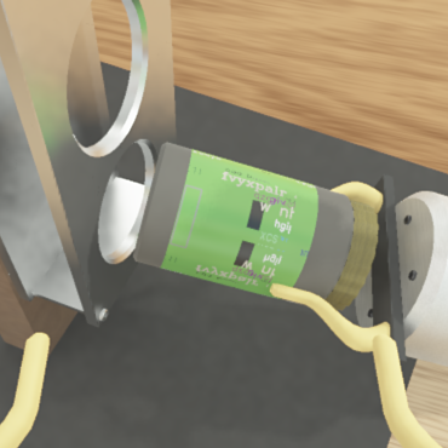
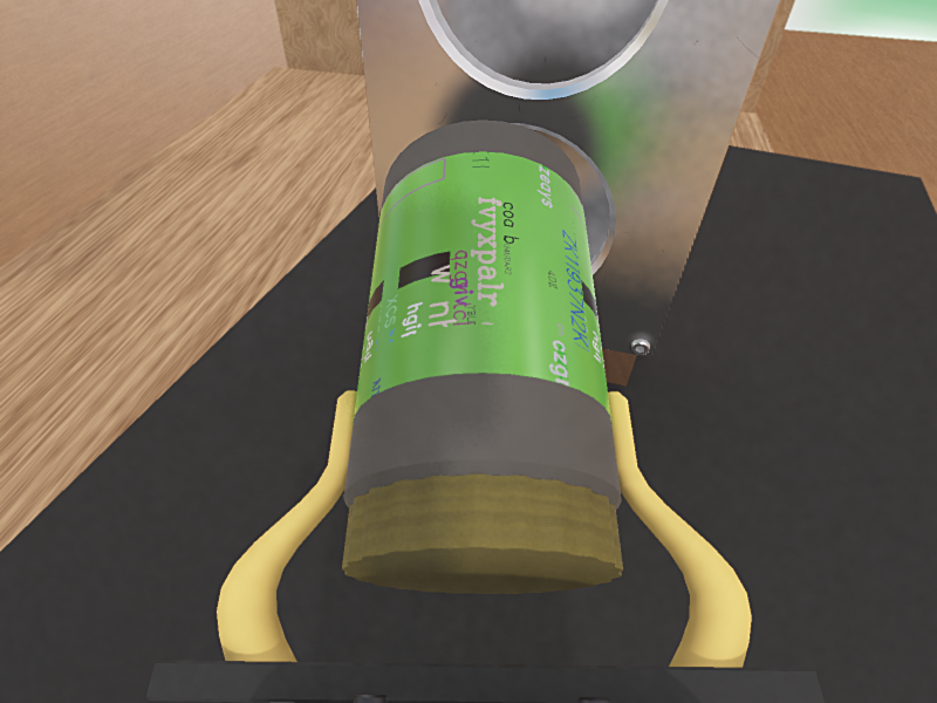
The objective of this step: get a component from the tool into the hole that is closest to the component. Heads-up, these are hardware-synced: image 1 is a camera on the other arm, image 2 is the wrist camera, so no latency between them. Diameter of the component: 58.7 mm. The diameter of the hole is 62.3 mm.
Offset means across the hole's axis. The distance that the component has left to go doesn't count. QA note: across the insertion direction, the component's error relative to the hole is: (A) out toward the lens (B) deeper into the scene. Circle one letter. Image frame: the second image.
A

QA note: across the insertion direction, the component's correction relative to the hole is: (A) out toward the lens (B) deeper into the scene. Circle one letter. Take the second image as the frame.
B

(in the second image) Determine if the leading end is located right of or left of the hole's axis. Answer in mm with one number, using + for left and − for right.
12.2

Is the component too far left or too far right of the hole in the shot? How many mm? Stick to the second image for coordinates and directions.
Left, 12.2 mm

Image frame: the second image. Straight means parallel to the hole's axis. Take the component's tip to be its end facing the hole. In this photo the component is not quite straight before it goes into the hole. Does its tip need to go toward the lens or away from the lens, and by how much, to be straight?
Away from the lens, 10°

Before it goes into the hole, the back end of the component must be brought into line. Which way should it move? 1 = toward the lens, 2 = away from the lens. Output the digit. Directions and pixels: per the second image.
1
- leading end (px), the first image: (147, 201)
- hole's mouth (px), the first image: (131, 203)
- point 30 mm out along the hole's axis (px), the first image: (183, 219)
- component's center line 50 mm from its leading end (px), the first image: (245, 228)
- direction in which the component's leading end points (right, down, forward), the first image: [-0.96, -0.25, -0.13]
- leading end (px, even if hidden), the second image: (481, 200)
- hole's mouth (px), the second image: (514, 221)
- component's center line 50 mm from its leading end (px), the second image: (481, 341)
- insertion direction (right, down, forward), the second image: [0.27, -0.67, 0.69]
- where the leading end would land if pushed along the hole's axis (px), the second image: (493, 178)
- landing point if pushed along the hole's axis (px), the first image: (120, 193)
